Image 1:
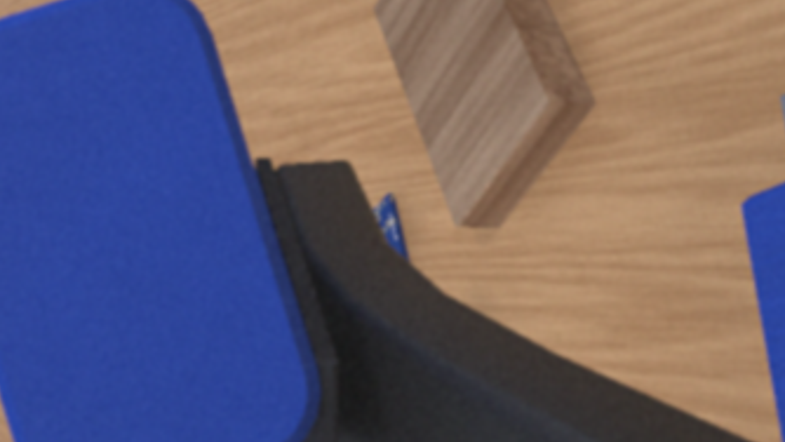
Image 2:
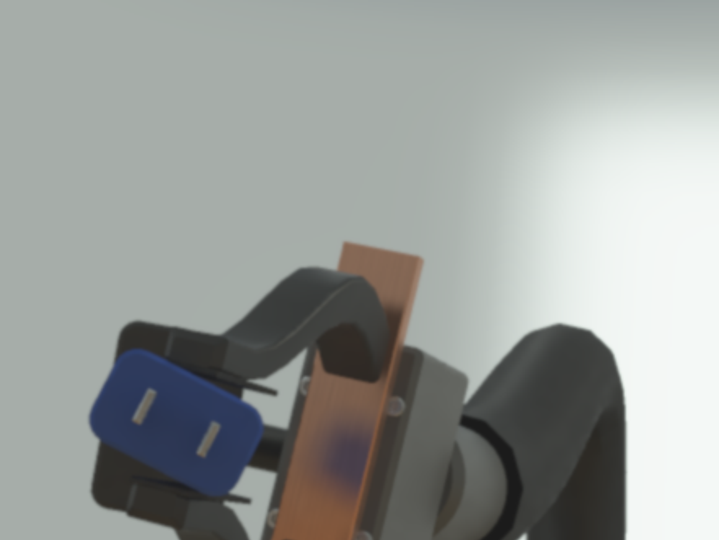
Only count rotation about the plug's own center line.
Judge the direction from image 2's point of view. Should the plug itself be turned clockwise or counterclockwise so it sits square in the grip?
Counterclockwise
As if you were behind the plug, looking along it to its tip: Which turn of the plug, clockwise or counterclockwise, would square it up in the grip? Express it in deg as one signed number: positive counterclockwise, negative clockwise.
-14
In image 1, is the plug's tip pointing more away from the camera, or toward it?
Away
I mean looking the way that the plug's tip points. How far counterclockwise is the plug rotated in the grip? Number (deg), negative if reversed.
14
